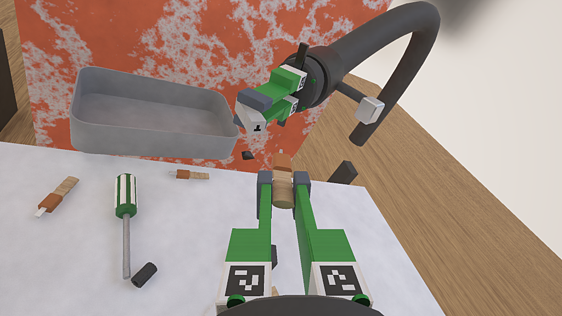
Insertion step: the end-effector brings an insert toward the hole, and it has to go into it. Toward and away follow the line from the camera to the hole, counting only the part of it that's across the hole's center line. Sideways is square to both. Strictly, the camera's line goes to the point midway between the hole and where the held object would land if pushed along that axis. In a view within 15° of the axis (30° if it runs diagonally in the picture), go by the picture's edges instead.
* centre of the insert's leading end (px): [280, 151]
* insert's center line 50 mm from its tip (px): [282, 190]
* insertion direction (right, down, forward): [-0.42, -0.64, 0.65]
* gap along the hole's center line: 20.4 mm
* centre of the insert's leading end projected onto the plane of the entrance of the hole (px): [270, 137]
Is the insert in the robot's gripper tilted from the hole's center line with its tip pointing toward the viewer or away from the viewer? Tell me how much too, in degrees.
away, 22 degrees
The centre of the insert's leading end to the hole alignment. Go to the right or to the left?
left
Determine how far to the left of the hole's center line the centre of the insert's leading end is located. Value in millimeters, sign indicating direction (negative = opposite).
-4.9
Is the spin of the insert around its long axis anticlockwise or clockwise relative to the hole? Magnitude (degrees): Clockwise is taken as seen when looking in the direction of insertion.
Unclear from this view: probably between 16 degrees clockwise and 30 degrees anticlockwise. A closer look or another angle would help.
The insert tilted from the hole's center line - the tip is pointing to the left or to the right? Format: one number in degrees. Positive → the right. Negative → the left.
15
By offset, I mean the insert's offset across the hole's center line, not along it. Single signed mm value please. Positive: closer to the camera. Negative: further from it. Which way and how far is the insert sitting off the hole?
-16.7
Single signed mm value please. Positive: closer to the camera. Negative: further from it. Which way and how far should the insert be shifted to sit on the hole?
16.7
